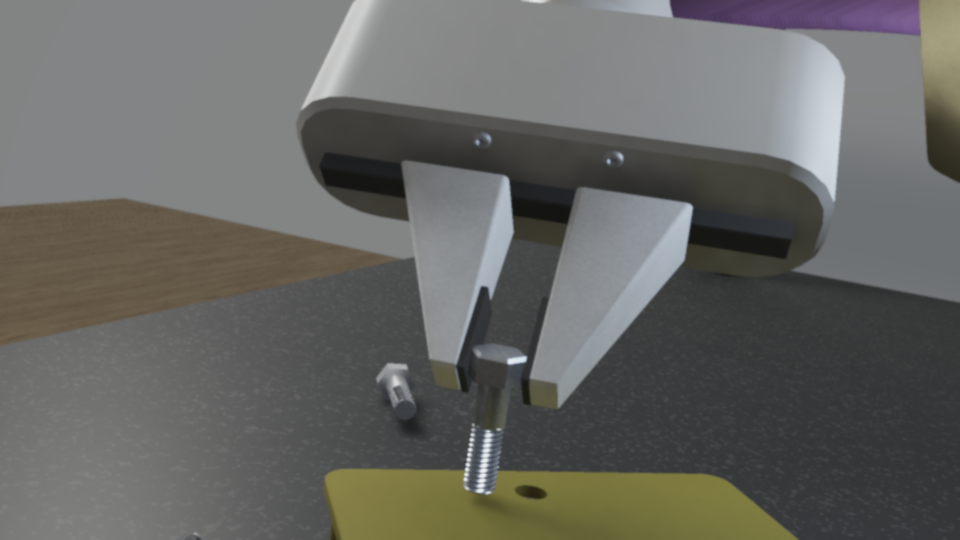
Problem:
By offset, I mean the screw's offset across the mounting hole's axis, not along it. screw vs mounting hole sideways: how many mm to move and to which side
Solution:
13 mm, right
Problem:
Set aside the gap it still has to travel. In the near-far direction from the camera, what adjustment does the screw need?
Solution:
Move it farther from the camera.
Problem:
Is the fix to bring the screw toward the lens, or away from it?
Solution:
Away from the lens, 8 mm.
